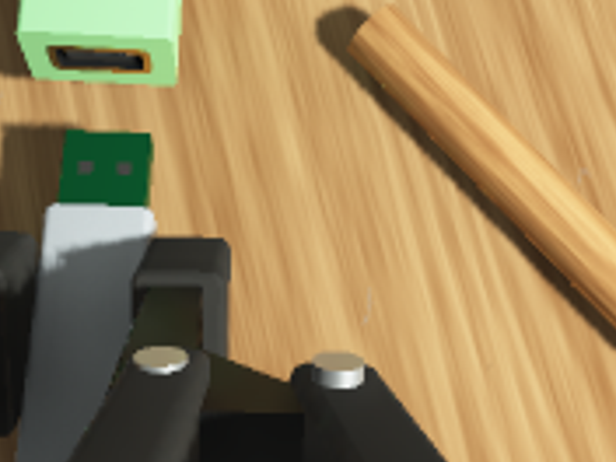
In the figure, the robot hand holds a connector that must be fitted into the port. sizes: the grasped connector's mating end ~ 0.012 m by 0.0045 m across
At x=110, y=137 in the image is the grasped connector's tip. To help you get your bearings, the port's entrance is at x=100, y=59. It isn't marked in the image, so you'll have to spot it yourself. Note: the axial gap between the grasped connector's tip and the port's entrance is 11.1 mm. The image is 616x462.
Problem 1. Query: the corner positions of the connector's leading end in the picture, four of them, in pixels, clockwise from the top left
x=65, y=128, x=151, y=132, x=154, y=146, x=71, y=143

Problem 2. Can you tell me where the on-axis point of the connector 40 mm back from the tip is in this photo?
x=83, y=418

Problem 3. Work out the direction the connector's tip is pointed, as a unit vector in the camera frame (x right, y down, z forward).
[0.03, -0.95, 0.31]

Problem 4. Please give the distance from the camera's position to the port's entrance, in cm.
13.9 cm

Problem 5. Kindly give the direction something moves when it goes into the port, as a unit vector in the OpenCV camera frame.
[0.02, -0.96, 0.26]

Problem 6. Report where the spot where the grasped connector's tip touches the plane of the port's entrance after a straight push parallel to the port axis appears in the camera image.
x=116, y=66

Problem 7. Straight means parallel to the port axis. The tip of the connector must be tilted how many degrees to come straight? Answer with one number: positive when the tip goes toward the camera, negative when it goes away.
+3°

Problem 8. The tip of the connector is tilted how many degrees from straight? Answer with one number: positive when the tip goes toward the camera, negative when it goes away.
-3°

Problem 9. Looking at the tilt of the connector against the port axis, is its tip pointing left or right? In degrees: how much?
right, 1°

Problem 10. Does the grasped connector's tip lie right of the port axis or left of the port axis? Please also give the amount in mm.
right, 2.3 mm
